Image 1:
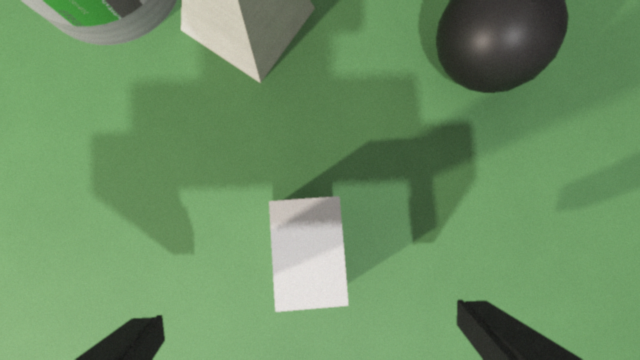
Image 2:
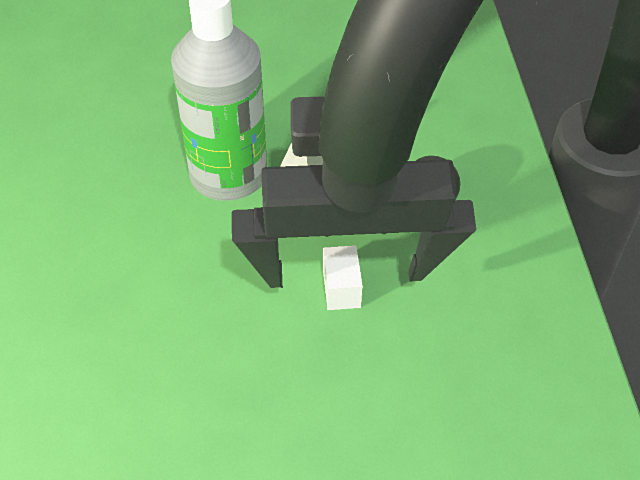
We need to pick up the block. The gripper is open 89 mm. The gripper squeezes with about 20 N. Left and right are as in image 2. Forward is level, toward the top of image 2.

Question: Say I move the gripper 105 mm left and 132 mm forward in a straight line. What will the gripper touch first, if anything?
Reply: The bottle
